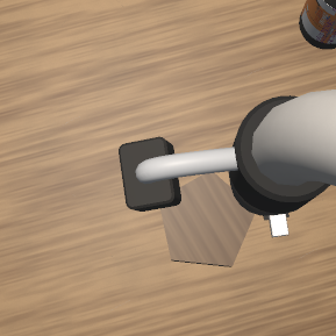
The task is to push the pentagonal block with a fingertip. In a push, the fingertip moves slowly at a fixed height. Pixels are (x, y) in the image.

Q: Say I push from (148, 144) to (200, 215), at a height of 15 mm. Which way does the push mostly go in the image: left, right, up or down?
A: down

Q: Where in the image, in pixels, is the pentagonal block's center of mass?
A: (205, 222)

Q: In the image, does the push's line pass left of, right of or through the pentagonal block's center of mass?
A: Through it

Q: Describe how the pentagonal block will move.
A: It slides along with almost no turn.
